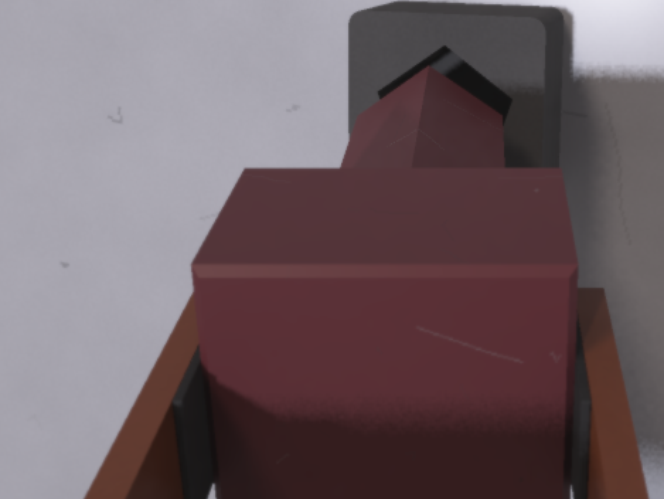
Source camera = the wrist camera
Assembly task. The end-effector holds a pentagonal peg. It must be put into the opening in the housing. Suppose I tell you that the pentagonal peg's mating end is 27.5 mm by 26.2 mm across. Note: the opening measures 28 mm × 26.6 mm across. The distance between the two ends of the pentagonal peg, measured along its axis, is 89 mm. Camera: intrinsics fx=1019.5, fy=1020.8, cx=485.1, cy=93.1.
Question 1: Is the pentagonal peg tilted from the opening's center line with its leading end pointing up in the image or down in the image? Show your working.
Leading end at (430, 135)
50 mm back along its center line: (413, 262)
If it were straight, that would be at (339, 206)
The difference has a component of 55.0 px down in the image
At about 6.64 px/mm, that's 55.0 / 6.64 = 8.3 mm
Its back end leans asin(8.3 / 50) = 10° that way, so its leading end points up in the image
Answer: Up
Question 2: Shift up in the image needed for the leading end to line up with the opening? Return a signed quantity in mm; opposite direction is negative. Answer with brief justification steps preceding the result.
Leading end at (430, 135), opening at (443, 117)
Gap along the axis ≈ 9.9 mm
Pushed straight in, it lands at (443, 125)
Its miss has a component of 8.1 px down in the image
Scale that way ≈ 4.88 px/mm
Offset = 8.1 / 4.88 = 1.7 mm
Answer: +1.7
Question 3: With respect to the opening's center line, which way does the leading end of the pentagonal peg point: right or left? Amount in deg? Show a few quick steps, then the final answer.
Leading end at (430, 135)
50 mm back along its center line: (413, 262)
If it were straight, that would be at (339, 206)
The difference has a component of 68.5 px right
At about 6.6 px/mm, that's 68.5 / 6.6 = 10.4 mm
Its back end leans asin(10.4 / 50) = 12° that way, so its leading end points left
Answer: 12 degrees left
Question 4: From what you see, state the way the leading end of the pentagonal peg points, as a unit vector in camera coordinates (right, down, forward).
[0.00, -0.33, 0.94]
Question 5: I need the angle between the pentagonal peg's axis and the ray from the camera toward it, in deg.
22
